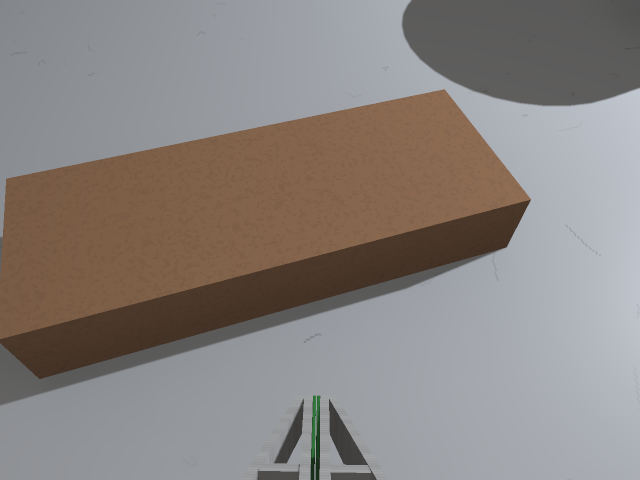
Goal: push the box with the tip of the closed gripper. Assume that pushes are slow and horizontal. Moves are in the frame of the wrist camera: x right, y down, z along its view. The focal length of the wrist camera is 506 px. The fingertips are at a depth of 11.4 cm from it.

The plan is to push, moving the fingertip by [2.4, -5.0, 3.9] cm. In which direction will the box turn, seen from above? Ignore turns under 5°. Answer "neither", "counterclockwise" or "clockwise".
counterclockwise
